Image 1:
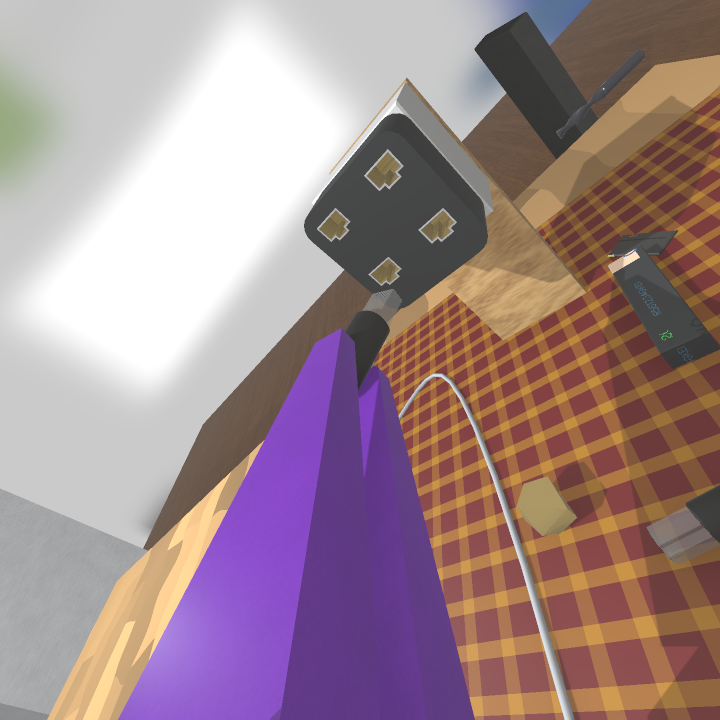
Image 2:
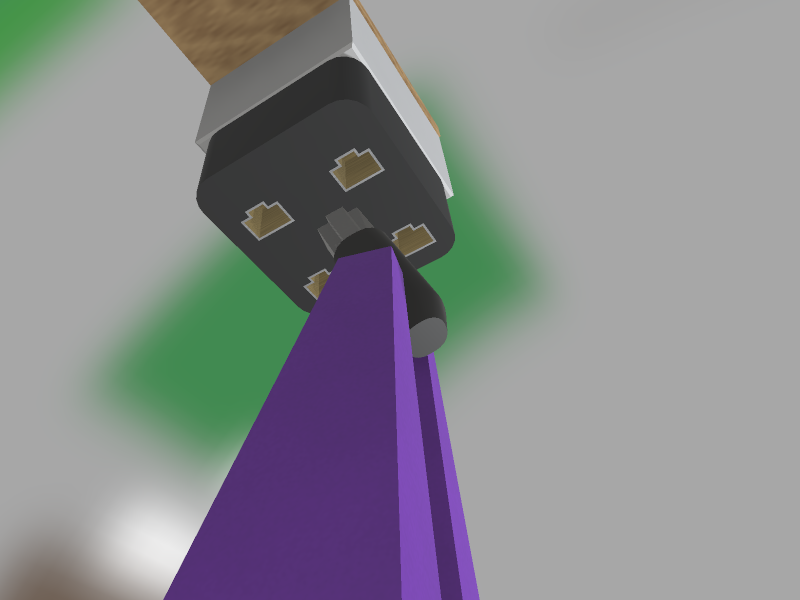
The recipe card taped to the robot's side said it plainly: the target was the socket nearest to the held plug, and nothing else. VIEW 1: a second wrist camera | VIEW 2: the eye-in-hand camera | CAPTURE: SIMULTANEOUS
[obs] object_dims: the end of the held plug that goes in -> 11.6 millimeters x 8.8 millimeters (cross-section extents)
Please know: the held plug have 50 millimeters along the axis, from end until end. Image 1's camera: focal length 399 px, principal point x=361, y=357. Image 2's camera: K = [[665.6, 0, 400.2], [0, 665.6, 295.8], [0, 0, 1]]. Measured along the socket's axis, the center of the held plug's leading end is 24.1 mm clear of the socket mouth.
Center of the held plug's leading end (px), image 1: x=387, y=296
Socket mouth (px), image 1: x=384, y=271
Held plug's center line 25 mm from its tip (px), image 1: x=361, y=342
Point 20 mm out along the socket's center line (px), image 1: x=378, y=296
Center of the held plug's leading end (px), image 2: x=341, y=227
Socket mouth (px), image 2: x=356, y=170
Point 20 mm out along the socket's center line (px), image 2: x=359, y=211
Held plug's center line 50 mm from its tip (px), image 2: x=426, y=337
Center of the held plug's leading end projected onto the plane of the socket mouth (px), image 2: x=340, y=176
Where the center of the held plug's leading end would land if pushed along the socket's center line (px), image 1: x=394, y=266
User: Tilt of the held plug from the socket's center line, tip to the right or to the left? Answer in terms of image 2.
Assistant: Left
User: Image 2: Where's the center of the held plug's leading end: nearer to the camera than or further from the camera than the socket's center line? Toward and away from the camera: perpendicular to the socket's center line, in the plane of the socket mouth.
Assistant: Further
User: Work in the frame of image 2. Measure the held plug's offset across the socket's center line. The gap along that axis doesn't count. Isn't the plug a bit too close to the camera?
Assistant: No
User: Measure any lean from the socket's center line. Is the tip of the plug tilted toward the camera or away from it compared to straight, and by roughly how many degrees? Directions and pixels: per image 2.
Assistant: Away from the camera, 8°
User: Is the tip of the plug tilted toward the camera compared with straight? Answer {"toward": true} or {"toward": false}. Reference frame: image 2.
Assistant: {"toward": false}
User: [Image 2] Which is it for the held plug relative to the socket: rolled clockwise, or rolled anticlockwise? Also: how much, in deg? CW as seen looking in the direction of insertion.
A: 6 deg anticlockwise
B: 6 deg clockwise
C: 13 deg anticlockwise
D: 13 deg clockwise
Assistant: D
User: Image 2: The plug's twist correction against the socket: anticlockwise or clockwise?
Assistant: The twist correction is anticlockwise.
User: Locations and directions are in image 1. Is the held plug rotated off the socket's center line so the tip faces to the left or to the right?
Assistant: Right
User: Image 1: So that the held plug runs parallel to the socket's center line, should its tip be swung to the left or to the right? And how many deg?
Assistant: Left, 14 deg
